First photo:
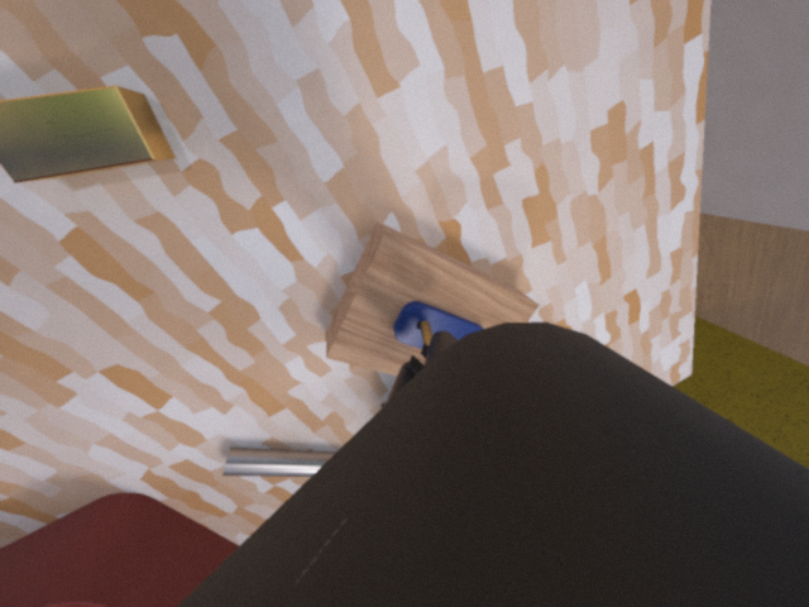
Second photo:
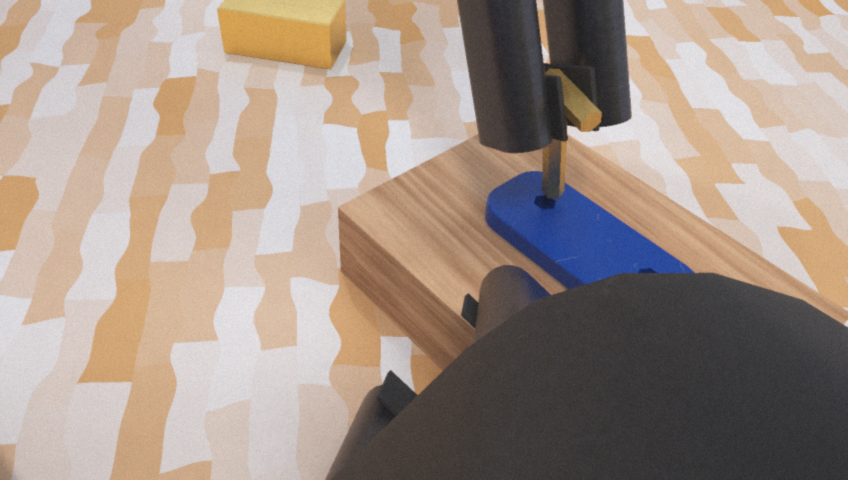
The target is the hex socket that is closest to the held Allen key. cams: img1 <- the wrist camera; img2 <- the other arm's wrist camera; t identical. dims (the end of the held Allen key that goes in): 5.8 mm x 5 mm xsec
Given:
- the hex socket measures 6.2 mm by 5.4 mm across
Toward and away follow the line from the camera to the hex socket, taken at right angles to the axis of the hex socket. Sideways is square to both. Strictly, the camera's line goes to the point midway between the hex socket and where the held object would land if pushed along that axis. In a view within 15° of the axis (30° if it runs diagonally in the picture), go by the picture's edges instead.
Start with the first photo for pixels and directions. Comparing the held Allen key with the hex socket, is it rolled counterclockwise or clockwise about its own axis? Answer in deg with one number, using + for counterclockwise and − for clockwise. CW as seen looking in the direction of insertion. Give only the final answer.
-15

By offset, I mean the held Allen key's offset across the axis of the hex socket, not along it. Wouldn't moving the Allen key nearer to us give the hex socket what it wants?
No

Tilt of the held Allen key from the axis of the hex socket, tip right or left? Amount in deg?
right, 12°

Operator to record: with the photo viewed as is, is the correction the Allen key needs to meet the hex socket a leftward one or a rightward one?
Leftward

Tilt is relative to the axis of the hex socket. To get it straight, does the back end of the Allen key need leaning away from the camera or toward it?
Toward the camera

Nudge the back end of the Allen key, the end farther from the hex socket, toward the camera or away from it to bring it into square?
Toward the camera
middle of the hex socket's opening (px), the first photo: (421, 325)
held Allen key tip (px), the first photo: (424, 323)
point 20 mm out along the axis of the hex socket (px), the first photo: (432, 345)
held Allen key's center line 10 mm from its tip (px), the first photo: (427, 337)
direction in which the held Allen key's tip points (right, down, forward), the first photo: [-0.14, -0.64, 0.75]
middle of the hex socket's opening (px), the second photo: (544, 202)
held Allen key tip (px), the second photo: (553, 191)
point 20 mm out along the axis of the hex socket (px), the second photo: (559, 141)
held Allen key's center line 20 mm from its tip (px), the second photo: (554, 140)
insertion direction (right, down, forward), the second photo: [-0.06, 0.70, 0.71]
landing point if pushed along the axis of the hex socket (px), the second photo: (551, 198)
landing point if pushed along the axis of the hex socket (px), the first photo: (423, 321)

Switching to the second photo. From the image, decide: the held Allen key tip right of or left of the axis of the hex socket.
right

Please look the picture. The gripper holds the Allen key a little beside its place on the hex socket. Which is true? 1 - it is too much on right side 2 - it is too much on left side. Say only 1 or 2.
1
